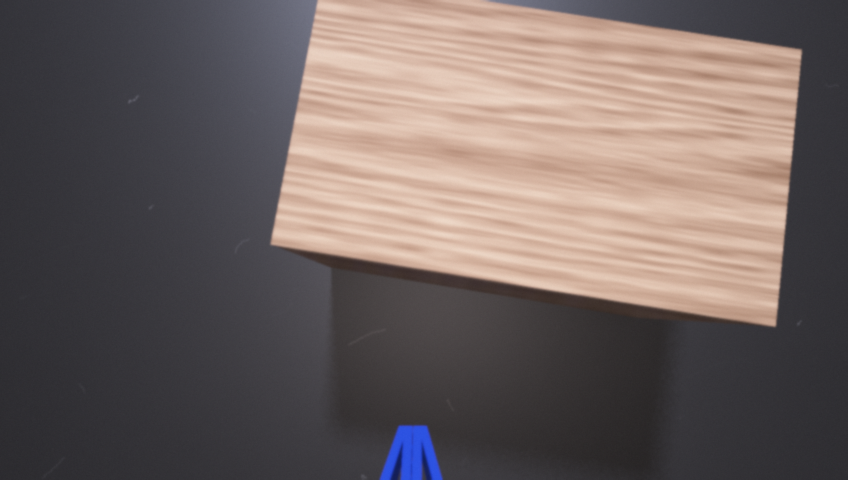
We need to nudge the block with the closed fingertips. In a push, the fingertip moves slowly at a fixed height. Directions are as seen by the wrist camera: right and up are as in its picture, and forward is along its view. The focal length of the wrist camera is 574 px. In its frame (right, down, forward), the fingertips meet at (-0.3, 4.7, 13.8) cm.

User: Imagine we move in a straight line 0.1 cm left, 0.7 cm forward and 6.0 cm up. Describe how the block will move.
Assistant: It slides, and turns clockwise by about 20° (seen from above).
